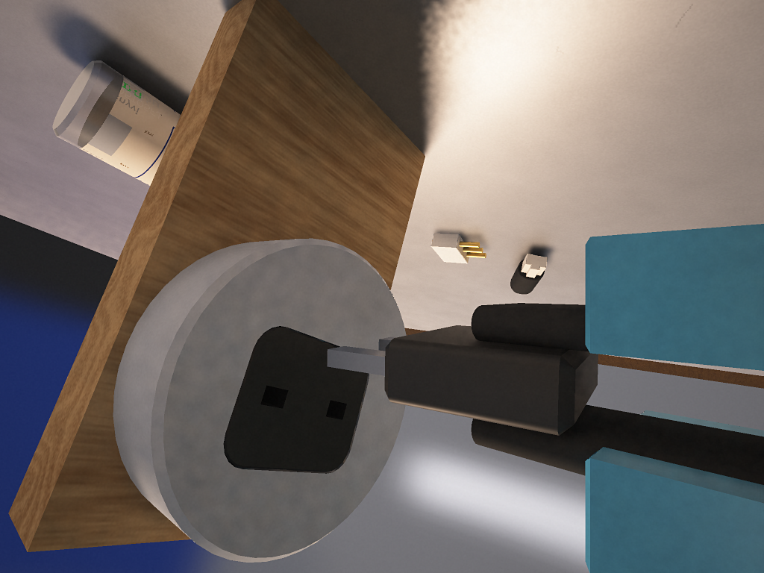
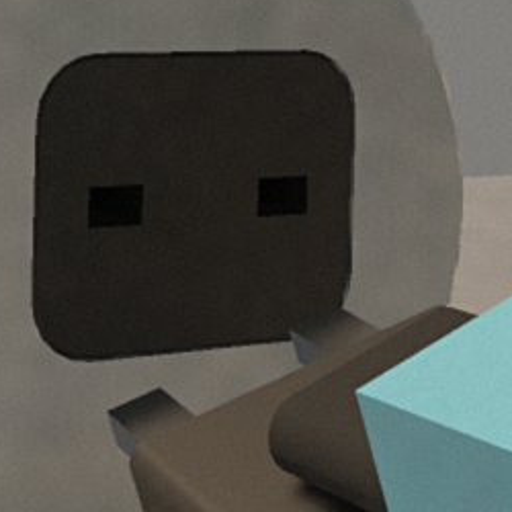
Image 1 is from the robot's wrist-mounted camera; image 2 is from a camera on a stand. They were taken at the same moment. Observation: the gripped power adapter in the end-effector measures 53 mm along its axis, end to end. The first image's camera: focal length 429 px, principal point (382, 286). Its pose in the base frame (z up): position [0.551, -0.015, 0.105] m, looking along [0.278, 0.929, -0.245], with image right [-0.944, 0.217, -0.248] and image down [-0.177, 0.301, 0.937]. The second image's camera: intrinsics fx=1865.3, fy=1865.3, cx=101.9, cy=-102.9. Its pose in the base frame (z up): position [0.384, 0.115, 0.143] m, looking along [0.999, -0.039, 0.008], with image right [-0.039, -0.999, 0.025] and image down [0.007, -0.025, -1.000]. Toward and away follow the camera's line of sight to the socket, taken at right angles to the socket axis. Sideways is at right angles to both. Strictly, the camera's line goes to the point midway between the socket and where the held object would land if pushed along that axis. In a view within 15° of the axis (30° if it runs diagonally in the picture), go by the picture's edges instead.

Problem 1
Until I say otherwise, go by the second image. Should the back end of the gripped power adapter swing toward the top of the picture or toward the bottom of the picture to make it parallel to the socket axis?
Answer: up

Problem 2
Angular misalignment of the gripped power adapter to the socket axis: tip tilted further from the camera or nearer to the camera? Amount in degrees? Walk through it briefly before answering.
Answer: Tip at (228, 372)
10 mm back along its center line: (268, 401)
If it were straight, that would be at (280, 395)
The difference has a component of 8.7 px nearer to the camera
At about 7.99 px/mm, that's 8.7 / 7.99 = 1.1 mm
Its back end leans asin(1.1 / 10) = 6° that way, so its tip points further from the camera
Final answer: further, 6°

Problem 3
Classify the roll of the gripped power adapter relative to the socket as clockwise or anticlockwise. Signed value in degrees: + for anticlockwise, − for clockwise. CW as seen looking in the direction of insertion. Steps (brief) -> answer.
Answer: Across its tip, its midline runs from (110, 426) to (341, 321)
Matched to the socket, that would run from (104, 380) to (346, 365)
So it's rolled about 20° anticlockwise
Final answer: 20

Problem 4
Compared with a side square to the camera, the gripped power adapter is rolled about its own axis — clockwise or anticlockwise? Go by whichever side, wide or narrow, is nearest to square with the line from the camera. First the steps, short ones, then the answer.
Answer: Across its tip, its midline runs from (110, 426) to (341, 321)
Square to the camera, that would run from (152, 485) to (302, 263)
So it's rolled about 34° clockwise
Final answer: clockwise
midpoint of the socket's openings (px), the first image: (307, 404)
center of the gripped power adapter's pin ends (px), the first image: (361, 349)
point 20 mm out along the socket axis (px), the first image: (363, 422)
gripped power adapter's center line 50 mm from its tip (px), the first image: (568, 376)
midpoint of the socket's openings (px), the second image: (201, 201)
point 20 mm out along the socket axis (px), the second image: (301, 229)
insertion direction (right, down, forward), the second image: [-0.47, 0.00, 0.88]
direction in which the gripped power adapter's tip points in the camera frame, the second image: [-0.35, -0.06, 0.94]
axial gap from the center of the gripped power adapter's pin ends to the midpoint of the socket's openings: 10.9 mm
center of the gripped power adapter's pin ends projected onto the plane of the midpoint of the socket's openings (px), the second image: (176, 350)
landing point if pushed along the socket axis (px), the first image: (332, 344)

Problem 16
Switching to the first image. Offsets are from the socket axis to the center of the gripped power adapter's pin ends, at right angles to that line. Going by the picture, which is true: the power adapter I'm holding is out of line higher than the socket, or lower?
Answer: higher

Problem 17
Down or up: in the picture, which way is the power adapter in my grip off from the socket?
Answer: up
